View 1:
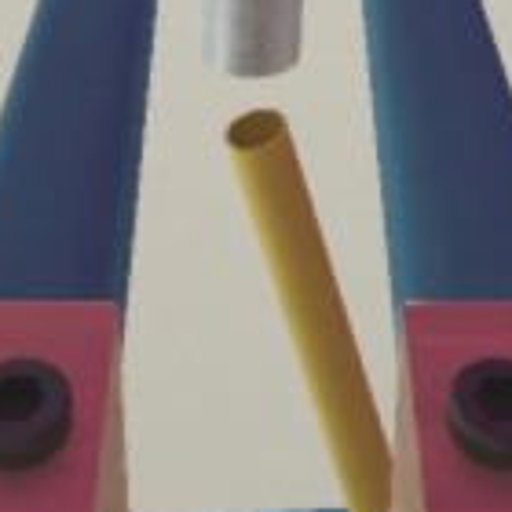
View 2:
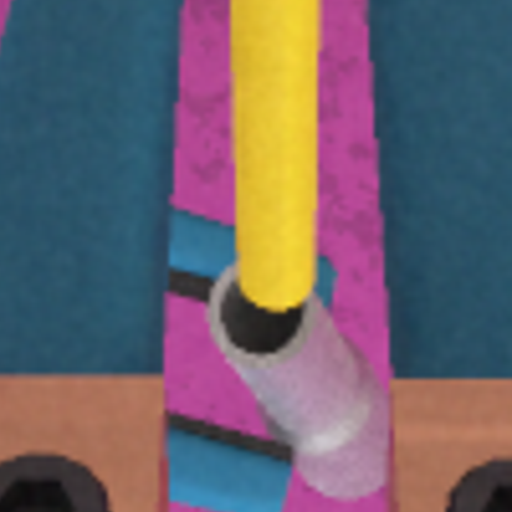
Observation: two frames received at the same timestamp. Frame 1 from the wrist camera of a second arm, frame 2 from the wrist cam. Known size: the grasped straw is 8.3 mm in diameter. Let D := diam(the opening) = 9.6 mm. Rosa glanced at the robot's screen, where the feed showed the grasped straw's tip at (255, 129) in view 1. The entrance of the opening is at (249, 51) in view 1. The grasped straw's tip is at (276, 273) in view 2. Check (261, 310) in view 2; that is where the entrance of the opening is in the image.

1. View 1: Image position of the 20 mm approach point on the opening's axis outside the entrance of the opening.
(245, 193)

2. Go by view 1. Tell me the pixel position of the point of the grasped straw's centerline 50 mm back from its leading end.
(346, 410)

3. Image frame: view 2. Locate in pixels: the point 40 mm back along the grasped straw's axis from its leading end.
(274, 43)

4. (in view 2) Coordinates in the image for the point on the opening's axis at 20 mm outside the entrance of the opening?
(226, 257)

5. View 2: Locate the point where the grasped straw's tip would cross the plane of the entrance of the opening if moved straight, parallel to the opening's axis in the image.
(297, 308)

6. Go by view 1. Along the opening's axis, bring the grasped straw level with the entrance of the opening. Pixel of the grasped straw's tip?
(258, 36)

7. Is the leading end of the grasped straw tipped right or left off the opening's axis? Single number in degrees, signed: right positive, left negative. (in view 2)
-10

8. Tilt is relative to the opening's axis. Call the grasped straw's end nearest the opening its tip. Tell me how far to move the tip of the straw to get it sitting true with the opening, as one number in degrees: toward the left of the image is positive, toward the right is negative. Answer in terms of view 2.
-10°

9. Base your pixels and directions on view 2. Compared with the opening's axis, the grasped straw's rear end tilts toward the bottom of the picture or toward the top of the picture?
Up

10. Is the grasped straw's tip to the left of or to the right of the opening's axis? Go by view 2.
Right

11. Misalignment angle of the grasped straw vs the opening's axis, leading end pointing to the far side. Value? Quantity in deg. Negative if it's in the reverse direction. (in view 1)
-6

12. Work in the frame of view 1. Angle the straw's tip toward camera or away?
away

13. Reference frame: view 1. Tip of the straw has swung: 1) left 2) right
1

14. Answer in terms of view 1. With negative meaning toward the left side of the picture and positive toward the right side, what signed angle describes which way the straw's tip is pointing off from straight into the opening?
-16°
